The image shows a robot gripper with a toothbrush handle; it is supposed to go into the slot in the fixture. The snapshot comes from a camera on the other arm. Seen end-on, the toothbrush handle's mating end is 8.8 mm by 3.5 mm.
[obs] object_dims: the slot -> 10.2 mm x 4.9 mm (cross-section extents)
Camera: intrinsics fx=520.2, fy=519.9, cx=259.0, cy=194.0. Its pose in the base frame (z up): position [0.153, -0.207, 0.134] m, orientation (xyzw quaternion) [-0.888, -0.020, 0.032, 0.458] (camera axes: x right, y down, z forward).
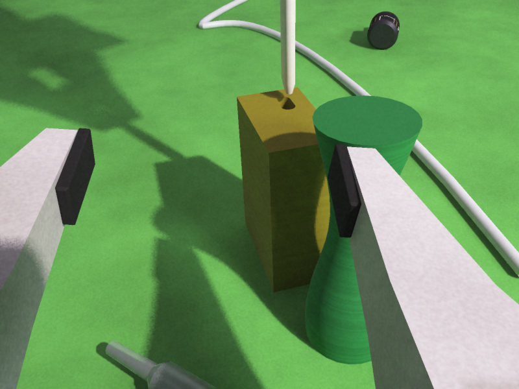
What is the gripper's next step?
Roll the toothbrush handle 5 degrees counterclockwise, as seen from its tail end. Move the toothbrush handle 0.9 mm left and 3.1 mm toward the camera. Then push it straight in.

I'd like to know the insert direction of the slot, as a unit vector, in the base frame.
[0.00, 0.00, -1.00]

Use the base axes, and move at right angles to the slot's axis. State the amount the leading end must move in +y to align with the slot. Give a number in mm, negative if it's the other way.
-3.1

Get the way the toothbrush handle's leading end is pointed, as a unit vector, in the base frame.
[0.00, 0.03, -1.00]

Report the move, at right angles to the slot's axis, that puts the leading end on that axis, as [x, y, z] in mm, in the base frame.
[-0.8, -3.1, 0.0]
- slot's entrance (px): [285, 103]
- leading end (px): [288, 90]
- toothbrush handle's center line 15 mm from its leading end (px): [287, 48]
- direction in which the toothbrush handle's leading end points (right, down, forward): [0.04, 0.80, 0.60]
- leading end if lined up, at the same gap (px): [285, 94]
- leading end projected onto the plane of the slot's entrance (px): [288, 99]
